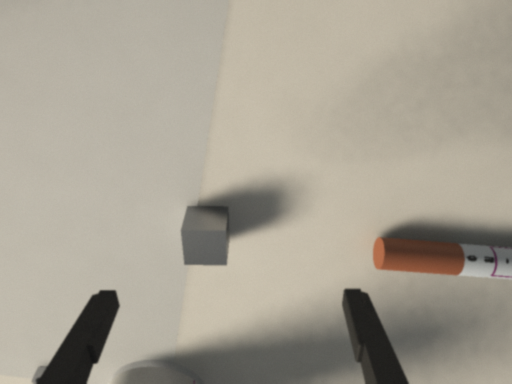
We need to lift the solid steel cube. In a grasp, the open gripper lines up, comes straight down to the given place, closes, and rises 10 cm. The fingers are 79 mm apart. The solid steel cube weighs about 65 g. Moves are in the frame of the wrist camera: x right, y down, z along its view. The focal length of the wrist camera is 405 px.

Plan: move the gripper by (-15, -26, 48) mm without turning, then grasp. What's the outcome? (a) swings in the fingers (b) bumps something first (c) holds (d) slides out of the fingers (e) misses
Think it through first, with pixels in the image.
Open fingertips: (122, 216) and (289, 215)
Their height above the table: 9 mm
Way in: clear.
The fingers overlap it by 11 mm from their tips.
Width at the pads: 19 mm
Once gripped, the pads press on it head-on.
Weight: about 65 g
Center of mass: (206, 235), 10 mm horizontally from the middle of where it's gripped
The pads can hold that.
Answer: c
